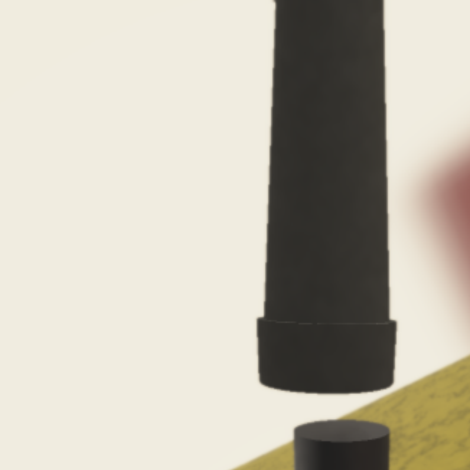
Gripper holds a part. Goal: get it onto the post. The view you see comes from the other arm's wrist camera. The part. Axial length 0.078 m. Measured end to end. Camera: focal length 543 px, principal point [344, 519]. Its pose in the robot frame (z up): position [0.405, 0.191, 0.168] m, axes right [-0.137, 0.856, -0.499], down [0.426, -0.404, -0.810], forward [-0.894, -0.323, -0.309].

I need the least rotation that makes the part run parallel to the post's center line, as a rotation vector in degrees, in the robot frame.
[1, -1, 0]
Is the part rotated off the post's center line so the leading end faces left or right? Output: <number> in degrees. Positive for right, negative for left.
-1
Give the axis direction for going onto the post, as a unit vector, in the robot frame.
[0.05, -0.50, -0.87]
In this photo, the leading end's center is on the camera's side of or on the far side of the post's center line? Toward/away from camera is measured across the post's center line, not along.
camera's side
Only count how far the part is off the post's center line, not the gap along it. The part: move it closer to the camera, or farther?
Farther
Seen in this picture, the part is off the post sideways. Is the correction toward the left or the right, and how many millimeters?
Toward the right, 3 mm
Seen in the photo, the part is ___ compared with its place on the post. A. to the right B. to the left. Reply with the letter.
B
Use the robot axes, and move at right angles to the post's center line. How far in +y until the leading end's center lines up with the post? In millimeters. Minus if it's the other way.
2
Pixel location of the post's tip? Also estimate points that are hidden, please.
[341, 429]
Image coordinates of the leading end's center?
[326, 381]
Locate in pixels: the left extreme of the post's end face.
[293, 429]
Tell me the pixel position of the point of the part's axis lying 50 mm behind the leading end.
[329, 112]
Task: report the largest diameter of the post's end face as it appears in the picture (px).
97 px
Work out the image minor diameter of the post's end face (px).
22 px
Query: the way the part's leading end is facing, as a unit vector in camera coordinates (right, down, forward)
[-0.02, 0.92, 0.40]
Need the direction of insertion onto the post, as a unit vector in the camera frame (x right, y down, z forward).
[0.00, 0.92, 0.38]
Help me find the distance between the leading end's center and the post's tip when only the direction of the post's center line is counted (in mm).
12 mm
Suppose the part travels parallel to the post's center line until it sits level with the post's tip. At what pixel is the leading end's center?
[327, 432]
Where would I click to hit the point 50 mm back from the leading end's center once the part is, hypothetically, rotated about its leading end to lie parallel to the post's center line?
[323, 113]
